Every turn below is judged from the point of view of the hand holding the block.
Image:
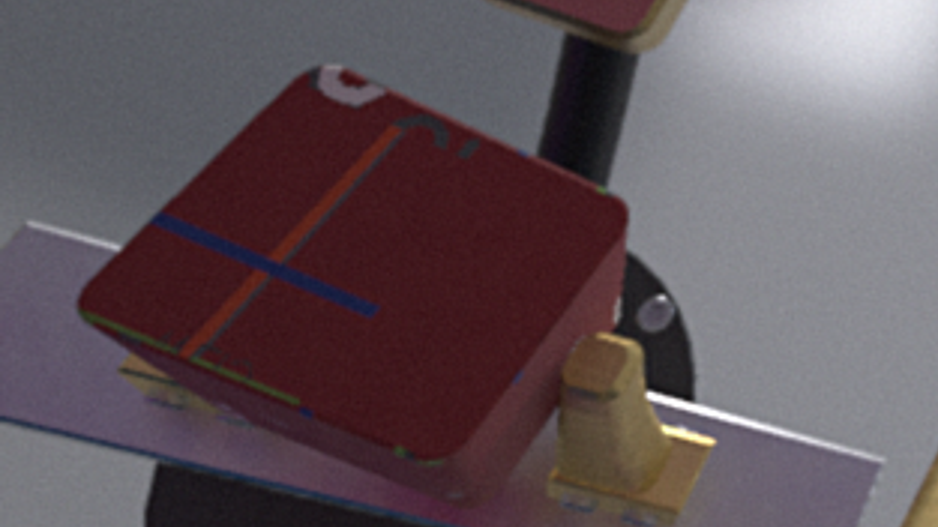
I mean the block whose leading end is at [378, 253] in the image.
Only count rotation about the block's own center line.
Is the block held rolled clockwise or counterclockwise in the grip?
Counterclockwise

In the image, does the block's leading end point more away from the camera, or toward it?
Toward
